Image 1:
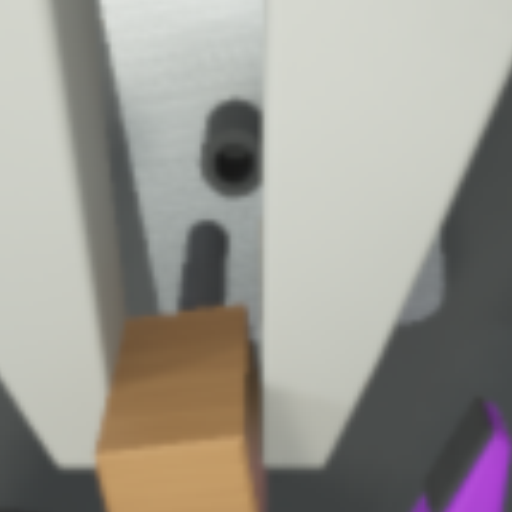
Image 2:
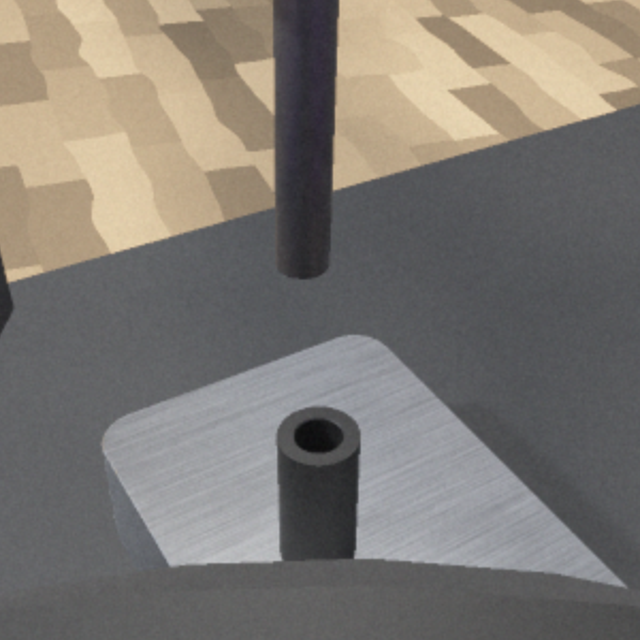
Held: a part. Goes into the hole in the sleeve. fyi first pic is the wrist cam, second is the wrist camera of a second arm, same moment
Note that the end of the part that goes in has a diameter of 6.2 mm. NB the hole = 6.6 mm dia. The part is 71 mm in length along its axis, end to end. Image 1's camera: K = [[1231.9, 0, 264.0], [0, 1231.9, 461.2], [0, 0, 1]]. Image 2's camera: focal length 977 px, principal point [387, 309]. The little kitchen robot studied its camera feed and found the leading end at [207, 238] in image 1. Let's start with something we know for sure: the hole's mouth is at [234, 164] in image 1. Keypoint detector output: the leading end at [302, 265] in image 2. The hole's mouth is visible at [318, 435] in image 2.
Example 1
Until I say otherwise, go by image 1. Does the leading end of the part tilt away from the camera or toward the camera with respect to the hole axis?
toward

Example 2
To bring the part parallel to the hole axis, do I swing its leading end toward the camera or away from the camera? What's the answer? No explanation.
away

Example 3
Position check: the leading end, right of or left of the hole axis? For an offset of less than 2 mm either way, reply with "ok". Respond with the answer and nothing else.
left

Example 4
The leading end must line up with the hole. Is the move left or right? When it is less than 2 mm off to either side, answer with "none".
right

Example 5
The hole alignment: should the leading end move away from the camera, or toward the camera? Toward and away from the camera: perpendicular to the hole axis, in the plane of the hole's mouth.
toward

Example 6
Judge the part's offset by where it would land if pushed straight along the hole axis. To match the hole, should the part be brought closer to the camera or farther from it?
Closer
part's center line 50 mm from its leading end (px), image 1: [192, 403]
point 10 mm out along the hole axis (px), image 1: [233, 180]
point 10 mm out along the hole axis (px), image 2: [319, 379]
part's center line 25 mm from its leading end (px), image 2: [305, 60]
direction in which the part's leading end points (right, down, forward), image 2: [-0.07, 0.77, 0.63]
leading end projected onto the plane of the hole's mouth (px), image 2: [303, 455]
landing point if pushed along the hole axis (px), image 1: [214, 181]

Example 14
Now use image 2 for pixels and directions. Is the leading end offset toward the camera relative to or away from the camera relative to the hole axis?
toward

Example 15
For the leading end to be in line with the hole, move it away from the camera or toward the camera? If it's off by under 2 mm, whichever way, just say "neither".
away
